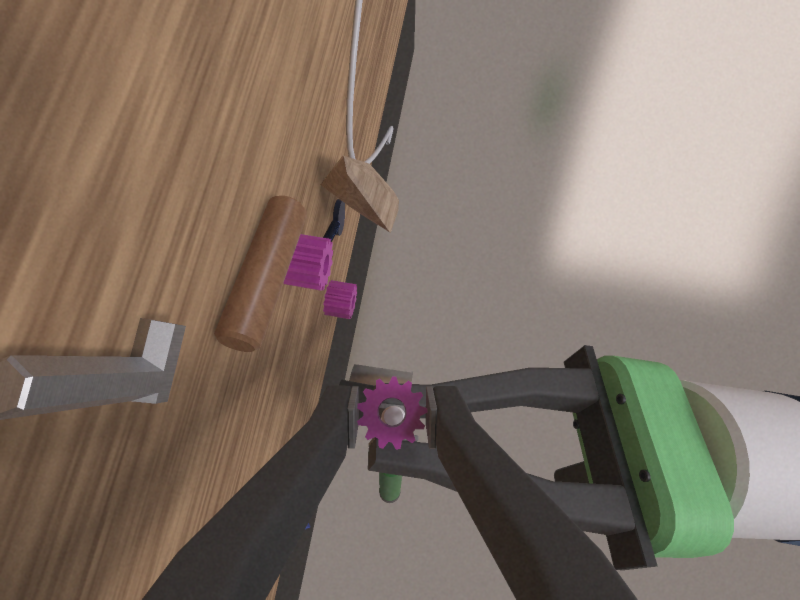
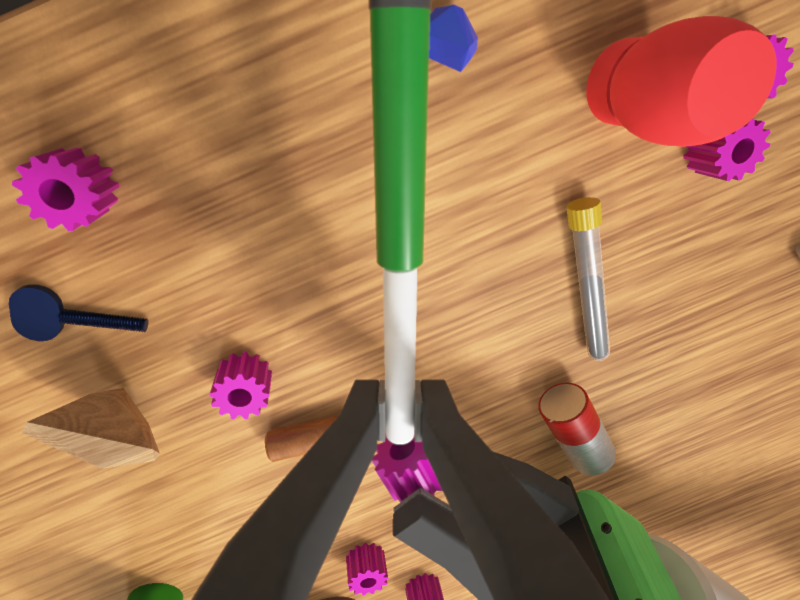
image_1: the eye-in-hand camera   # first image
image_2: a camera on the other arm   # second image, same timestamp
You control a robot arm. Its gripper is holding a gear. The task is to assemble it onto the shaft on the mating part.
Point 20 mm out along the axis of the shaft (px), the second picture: (399, 474)
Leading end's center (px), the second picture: (402, 448)
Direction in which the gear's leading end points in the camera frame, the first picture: [-0.02, 0.23, 0.97]
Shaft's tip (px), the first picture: (393, 416)
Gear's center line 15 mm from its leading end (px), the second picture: (416, 474)
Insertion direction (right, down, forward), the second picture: [0.00, -0.88, -0.48]
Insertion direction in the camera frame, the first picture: [-0.03, 0.58, 0.82]
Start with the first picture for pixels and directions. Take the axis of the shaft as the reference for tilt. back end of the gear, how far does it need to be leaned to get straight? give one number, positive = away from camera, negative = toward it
+22.0°
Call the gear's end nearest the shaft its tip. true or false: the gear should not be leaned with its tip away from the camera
true
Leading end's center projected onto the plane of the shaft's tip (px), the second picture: (402, 434)
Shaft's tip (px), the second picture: (399, 435)
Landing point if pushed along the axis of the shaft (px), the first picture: (391, 418)
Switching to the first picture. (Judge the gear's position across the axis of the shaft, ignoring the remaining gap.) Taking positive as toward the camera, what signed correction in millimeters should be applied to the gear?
-0.8 mm
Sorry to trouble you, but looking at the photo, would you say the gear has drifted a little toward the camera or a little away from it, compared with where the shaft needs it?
toward
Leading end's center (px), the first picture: (391, 411)
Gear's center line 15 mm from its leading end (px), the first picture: (391, 412)
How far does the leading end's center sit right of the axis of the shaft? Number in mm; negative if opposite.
-0.7
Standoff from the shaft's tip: 7.1 mm
